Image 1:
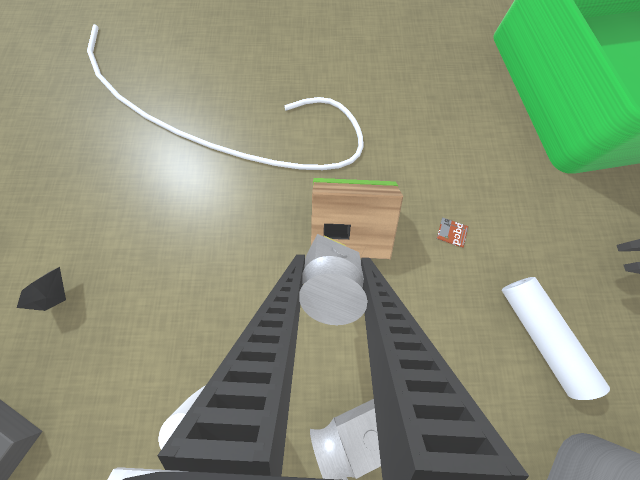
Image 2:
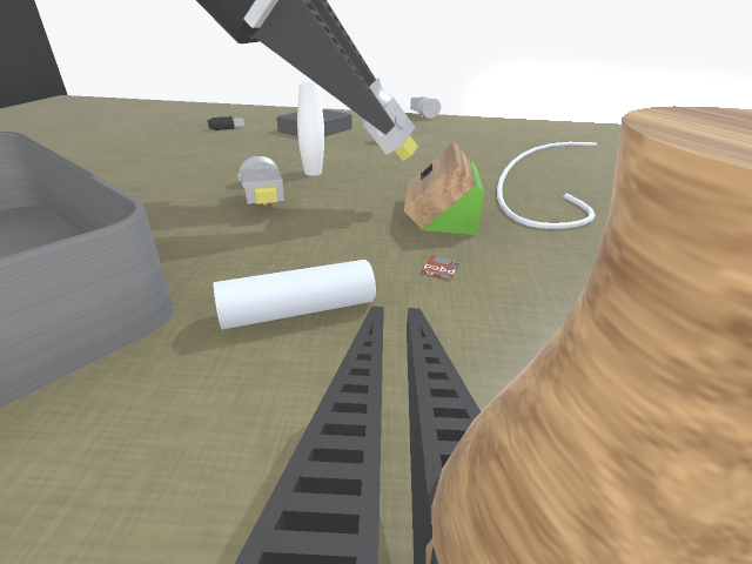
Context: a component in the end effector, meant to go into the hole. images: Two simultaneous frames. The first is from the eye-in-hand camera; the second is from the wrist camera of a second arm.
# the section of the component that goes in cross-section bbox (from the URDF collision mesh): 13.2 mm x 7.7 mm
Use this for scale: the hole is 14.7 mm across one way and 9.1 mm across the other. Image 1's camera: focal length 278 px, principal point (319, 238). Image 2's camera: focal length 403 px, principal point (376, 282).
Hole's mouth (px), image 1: (336, 231)
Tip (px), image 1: (331, 245)
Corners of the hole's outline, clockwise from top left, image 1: (325, 224), (349, 225), (348, 238), (324, 237)
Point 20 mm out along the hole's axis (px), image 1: (337, 249)
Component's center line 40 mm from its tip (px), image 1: (332, 287)
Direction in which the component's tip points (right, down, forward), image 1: [0.03, -0.42, 0.91]
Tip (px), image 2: (410, 153)
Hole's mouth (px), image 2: (426, 172)
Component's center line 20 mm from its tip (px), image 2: (392, 129)
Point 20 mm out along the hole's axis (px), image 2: (406, 150)
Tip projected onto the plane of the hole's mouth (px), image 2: (426, 170)
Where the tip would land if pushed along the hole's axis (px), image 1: (331, 231)
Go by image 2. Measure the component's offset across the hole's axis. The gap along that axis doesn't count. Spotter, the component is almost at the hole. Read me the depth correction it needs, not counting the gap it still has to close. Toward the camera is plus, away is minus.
+3 mm
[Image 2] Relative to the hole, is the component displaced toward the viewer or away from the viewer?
Away from the viewer
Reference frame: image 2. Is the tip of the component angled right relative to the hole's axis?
No
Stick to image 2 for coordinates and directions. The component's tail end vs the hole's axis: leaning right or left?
Right
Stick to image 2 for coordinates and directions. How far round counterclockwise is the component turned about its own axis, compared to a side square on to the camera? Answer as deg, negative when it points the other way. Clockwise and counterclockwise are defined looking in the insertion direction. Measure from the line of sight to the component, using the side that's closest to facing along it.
-34
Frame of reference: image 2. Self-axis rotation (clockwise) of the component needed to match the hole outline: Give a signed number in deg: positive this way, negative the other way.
-23
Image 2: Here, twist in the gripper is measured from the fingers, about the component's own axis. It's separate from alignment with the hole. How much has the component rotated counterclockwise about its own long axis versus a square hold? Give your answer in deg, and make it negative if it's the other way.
-23
